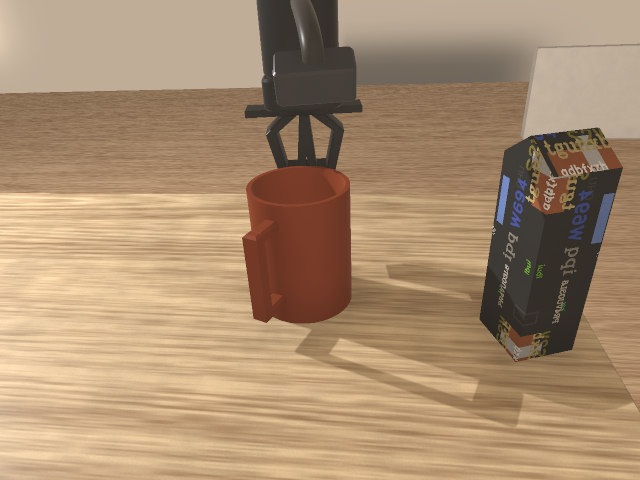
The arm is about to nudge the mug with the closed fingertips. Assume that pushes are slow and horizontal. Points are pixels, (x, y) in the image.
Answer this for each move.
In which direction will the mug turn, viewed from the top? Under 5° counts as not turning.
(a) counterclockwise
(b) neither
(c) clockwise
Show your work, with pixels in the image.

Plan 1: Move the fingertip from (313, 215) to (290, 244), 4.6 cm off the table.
Center of mass: (299, 253)
Looking along the push, its line passes 1.2 cm right of the center of mass.
Pushing on the right turns it counterclockwise.
Answer: a
